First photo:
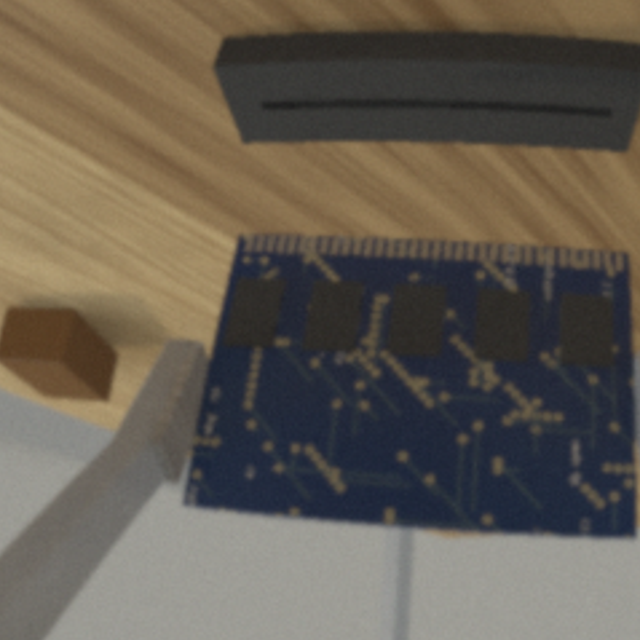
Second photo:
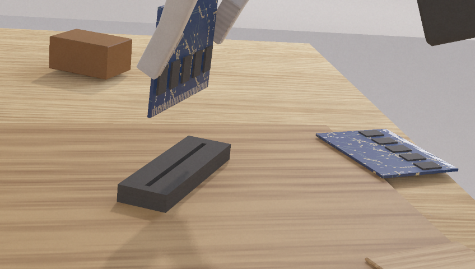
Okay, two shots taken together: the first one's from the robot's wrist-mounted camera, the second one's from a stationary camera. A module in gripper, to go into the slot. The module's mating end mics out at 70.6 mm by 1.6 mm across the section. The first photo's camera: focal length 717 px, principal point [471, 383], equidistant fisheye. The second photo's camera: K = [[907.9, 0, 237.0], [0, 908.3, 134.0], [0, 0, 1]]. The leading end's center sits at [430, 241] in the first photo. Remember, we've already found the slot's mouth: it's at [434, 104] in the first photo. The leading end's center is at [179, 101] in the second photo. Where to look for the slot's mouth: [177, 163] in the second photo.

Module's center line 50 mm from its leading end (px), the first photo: [402, 523]
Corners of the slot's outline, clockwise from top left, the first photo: [261, 101], [611, 109], [609, 117], [264, 110]
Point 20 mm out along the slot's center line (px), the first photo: [426, 183]
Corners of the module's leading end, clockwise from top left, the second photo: [148, 117], [204, 87], [206, 87], [151, 117]
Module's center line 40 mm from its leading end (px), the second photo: [188, 20]
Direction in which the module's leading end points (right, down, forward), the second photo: [-0.12, 0.95, 0.30]
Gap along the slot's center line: 32 mm
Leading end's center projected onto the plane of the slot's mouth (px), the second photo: [175, 163]
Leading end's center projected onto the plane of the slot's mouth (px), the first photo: [441, 106]

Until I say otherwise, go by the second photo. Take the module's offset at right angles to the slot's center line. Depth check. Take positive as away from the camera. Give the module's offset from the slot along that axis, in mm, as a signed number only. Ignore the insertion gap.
-1

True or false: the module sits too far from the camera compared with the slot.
False

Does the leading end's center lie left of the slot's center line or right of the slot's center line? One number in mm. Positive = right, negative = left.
-1

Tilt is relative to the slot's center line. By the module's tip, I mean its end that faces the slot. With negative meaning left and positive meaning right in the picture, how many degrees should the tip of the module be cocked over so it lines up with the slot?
2°

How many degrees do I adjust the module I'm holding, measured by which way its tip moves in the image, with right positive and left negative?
2°

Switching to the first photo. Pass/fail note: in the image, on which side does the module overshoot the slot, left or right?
Right
